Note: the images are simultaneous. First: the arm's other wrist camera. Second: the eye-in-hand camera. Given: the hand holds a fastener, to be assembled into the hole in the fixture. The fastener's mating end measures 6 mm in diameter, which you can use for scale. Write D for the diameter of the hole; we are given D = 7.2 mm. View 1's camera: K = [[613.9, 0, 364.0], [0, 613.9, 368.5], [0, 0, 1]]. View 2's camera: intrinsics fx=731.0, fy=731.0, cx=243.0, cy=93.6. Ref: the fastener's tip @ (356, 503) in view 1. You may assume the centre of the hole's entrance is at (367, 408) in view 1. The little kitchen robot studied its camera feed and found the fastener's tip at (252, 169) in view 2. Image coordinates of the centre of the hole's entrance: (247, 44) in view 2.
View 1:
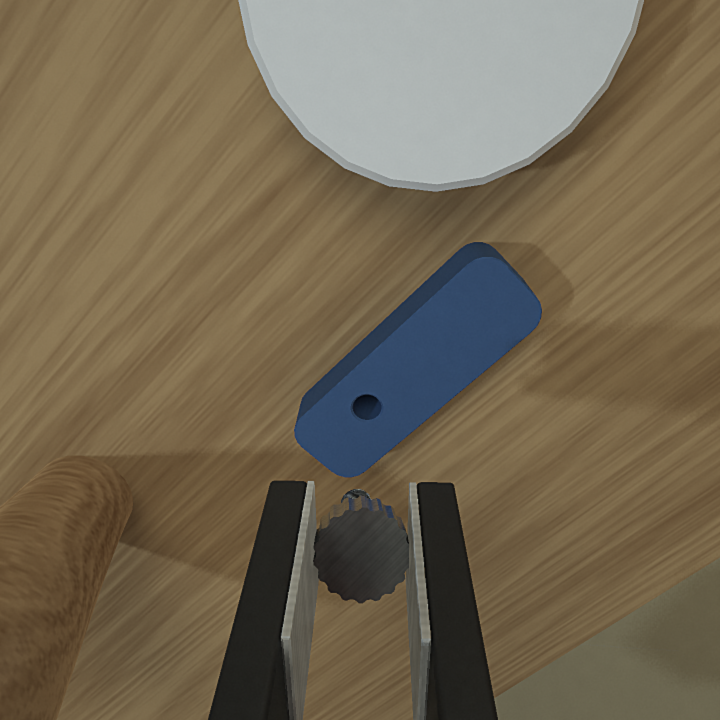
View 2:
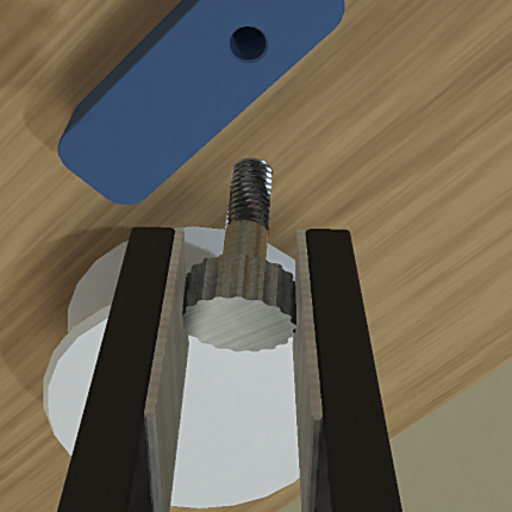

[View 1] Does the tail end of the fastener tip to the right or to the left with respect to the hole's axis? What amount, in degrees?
right, 3°
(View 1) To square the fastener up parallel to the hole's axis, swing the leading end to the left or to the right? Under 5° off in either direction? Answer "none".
none
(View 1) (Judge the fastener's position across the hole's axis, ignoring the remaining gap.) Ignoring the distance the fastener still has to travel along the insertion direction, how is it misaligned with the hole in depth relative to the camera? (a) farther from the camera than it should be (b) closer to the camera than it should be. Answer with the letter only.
b
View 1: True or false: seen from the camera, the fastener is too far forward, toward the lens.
True
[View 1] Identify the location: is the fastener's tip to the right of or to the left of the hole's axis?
left
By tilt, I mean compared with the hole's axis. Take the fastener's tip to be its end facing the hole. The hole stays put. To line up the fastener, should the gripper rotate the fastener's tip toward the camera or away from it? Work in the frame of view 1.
Rotate the tip 20° toward the camera.
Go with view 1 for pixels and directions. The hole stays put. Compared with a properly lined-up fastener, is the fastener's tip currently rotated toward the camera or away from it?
The tip is rotated 20° away from the camera.
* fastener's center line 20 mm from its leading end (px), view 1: (361, 544)
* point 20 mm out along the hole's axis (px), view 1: (365, 452)
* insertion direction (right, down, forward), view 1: [0.02, -0.42, 0.91]
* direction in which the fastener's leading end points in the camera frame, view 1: [-0.05, -0.09, 0.99]
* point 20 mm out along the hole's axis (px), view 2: (246, 88)
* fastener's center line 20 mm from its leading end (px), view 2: (240, 293)
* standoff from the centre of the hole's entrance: 41.7 mm
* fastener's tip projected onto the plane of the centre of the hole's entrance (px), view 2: (254, 57)
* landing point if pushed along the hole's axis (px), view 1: (361, 398)
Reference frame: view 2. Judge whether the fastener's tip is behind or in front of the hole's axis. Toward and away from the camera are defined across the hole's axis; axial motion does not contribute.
behind
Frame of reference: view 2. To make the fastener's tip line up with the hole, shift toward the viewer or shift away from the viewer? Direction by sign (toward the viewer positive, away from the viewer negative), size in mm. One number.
2.8
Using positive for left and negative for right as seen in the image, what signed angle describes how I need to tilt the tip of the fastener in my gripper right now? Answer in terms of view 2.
3°
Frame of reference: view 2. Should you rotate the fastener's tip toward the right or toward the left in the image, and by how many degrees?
Toward the left, 3°
